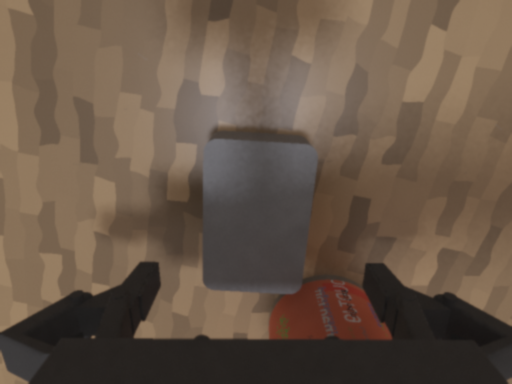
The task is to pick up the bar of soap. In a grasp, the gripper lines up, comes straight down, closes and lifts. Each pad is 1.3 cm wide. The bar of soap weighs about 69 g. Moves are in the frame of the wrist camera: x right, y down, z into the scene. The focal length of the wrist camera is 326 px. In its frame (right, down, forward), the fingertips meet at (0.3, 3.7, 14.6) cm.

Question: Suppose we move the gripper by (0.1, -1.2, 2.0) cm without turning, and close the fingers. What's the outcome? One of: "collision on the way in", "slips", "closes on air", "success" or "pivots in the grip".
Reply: success

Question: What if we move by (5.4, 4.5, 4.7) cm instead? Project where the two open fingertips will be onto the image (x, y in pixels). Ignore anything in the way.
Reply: (274, 329) and (427, 329)

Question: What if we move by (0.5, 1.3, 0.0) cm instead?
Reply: (170, 302) and (374, 304)
